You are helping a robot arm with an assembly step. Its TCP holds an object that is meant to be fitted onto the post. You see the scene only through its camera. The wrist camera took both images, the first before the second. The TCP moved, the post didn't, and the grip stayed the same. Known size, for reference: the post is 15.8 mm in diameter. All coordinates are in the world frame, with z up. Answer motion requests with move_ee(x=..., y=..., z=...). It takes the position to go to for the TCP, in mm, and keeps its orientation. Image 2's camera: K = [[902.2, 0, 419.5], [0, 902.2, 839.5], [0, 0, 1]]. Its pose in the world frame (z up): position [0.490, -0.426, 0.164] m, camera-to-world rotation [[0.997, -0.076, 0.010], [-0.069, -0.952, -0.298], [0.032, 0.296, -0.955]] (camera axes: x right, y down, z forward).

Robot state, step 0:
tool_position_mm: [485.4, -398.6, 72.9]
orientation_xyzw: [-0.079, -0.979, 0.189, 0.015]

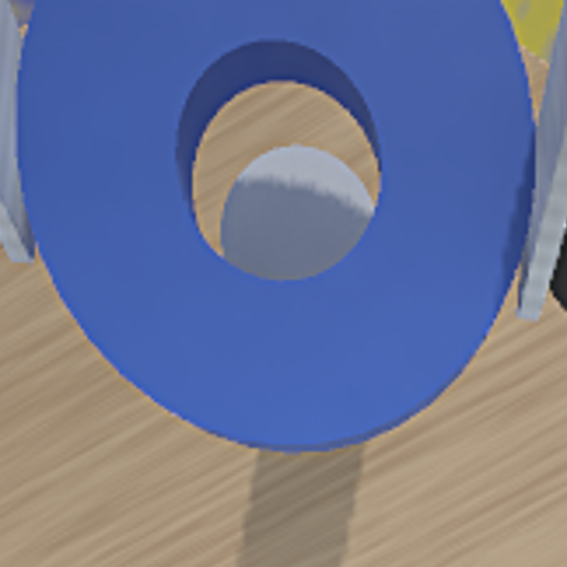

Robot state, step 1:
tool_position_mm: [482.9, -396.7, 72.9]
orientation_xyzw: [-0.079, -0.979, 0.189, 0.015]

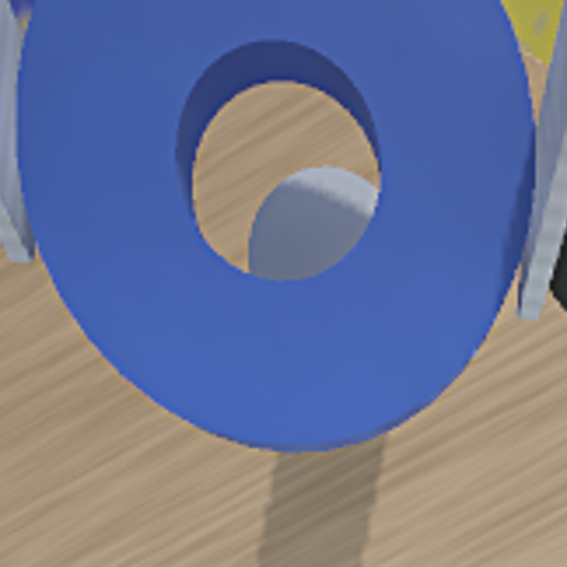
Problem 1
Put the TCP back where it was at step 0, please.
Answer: move_ee(x=485.4, y=-398.6, z=72.9)
